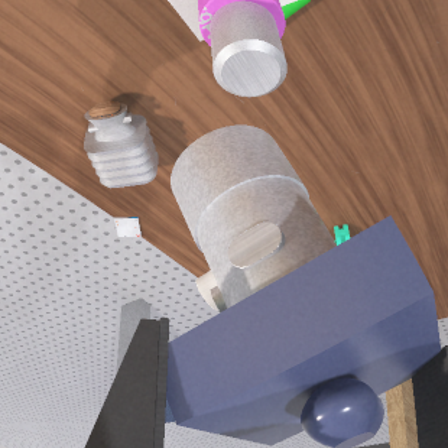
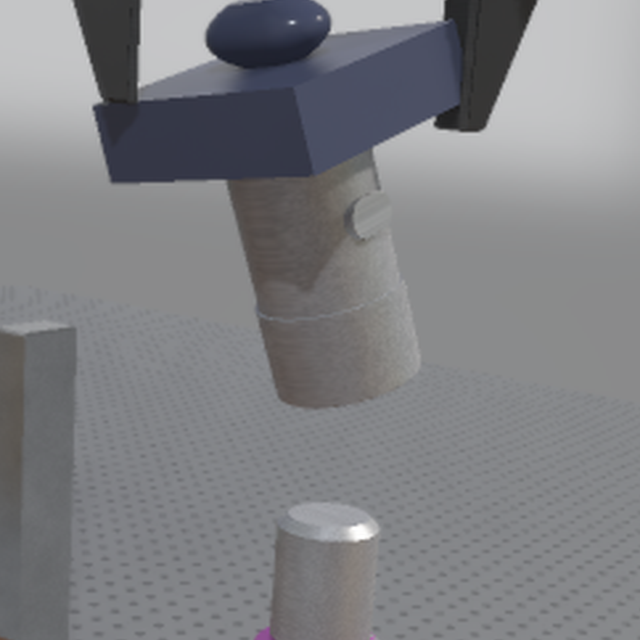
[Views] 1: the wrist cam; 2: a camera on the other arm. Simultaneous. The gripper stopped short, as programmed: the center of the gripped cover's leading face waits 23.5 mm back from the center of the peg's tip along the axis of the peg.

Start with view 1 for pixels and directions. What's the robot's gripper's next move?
Tilt the gripped cover's rear end 19° left, pivoting on its leading end. Move the gripped cover 9.1 mm right and 12.2 mm to the near side. Then slide it straight on.
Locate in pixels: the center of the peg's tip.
[251, 73]
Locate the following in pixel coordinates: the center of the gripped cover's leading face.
[225, 169]
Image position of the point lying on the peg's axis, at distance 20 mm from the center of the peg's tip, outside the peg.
[258, 121]
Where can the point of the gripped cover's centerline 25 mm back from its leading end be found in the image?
[265, 244]
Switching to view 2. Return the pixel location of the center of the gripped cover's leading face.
[349, 377]
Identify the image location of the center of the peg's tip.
[329, 514]
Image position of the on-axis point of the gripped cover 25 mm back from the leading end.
[320, 256]
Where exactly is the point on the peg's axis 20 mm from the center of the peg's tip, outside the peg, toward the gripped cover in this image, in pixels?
[337, 412]
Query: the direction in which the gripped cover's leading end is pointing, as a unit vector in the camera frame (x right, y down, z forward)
[0.20, 0.89, 0.41]
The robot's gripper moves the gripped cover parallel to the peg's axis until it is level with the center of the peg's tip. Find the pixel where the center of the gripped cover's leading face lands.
[340, 493]
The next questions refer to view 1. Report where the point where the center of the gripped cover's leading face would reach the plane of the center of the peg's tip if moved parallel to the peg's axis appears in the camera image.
[221, 110]
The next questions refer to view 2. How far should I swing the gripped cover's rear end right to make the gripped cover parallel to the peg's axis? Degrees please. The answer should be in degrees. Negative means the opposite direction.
17
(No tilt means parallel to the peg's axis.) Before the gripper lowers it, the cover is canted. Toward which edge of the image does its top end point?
Left
